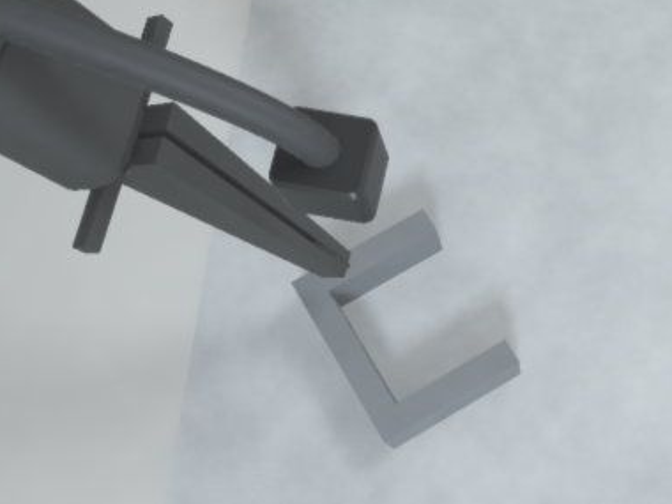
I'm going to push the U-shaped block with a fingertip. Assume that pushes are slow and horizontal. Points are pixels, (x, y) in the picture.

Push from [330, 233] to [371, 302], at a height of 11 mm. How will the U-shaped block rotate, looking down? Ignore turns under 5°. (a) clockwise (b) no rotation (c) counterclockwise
b
